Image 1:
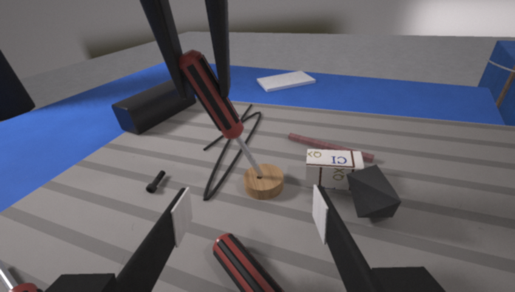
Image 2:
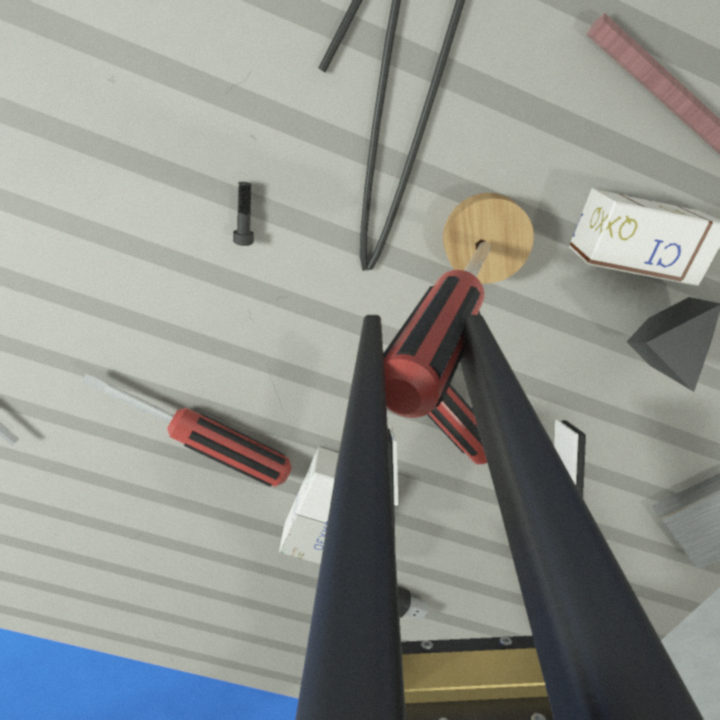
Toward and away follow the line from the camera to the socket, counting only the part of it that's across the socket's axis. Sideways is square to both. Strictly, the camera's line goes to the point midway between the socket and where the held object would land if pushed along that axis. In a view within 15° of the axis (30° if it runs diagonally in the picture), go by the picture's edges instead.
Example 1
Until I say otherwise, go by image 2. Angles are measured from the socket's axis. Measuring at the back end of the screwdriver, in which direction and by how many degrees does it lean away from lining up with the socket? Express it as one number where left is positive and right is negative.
+18°
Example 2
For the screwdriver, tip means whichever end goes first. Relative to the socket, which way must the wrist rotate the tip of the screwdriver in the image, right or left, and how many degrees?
Left, 18 degrees
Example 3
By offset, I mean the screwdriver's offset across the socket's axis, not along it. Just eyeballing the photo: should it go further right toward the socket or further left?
It should go further left.
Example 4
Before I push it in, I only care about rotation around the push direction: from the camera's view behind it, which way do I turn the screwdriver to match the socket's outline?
Counterclockwise
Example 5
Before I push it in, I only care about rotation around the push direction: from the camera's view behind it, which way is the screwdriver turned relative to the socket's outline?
Clockwise
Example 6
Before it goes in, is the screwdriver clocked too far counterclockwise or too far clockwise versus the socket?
clockwise
